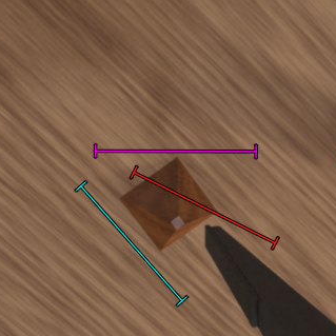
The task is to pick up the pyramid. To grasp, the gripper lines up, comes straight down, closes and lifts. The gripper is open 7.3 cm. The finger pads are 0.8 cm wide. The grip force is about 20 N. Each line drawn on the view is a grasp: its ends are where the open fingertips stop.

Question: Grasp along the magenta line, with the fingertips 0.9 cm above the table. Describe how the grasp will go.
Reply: The fingers miss it, and close on air.
